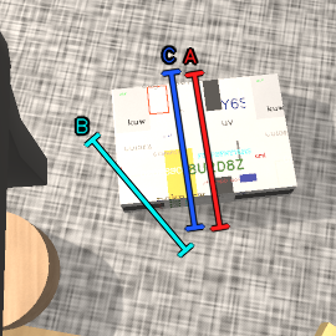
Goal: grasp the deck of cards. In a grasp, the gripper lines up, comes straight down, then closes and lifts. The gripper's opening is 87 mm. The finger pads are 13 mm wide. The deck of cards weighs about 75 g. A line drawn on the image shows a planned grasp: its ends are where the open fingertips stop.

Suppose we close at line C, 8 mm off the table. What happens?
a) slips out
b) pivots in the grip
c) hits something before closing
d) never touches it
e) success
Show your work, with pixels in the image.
Open fingertips: (171, 72) and (194, 227)
Way in: clear.
The fingers overlap it by 9 mm from their tips.
Width at the pads: 61 mm
Once gripped, the pads press on it head-on.
Weight: about 75 g
Center of mass: (201, 143), 10 mm horizontally from the middle of where it's gripped
The pads can hold that.
Answer: e
